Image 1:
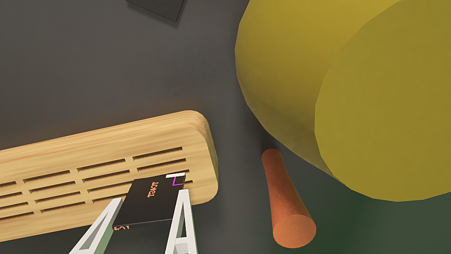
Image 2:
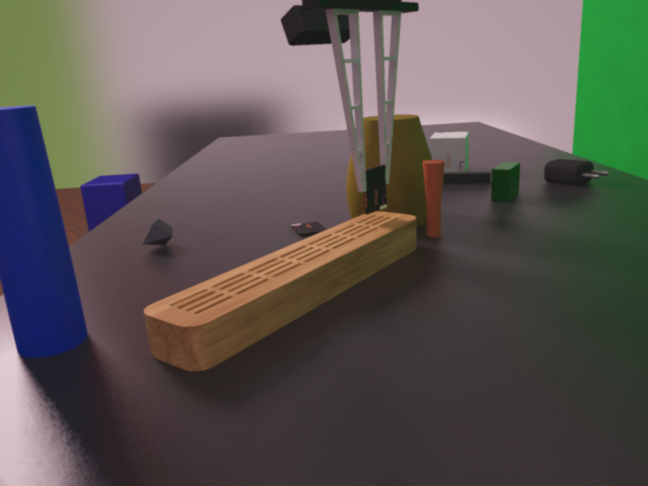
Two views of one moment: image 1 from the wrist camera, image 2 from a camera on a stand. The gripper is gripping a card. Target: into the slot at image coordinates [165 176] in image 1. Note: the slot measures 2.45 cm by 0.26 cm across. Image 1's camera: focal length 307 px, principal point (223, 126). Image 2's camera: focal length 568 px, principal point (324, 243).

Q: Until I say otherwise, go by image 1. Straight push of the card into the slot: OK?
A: Not yet. Twist the card 4.2° counterclockwise, as seen from its back end. Shift the card 2 mm right and 3 mm farther from the camera. Then guide it straight in.
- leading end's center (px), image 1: (160, 177)
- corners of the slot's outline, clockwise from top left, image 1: (140, 178), (188, 169), (190, 173), (142, 183)
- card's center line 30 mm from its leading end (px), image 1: (145, 221)
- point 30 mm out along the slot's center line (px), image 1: (153, 217)
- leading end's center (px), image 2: (376, 210)
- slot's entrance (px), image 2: (381, 221)
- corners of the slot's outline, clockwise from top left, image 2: (370, 225), (388, 216), (391, 217), (373, 225)
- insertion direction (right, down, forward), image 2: [0.06, 0.95, 0.30]
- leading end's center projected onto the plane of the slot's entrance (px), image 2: (376, 220)
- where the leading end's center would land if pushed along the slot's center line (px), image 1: (162, 169)
